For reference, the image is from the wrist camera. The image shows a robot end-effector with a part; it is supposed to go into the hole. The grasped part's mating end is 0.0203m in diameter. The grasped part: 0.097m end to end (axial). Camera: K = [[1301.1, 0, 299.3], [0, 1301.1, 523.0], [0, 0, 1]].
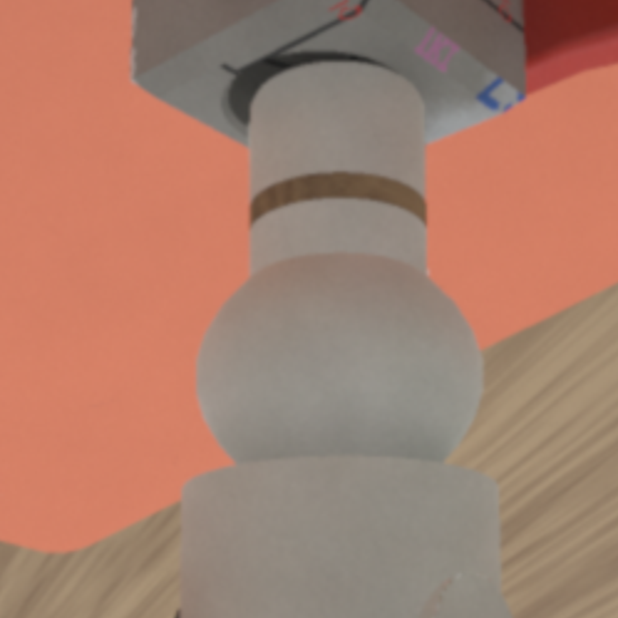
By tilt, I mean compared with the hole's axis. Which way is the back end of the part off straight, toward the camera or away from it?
Away from the camera, by 2°.
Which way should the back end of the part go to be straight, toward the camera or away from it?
Toward the camera, by 2°.
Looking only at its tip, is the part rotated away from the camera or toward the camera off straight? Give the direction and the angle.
Toward the camera, 2°
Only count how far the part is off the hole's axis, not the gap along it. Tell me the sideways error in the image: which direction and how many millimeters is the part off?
Right, 2.3 mm
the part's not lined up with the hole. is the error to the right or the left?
to the right
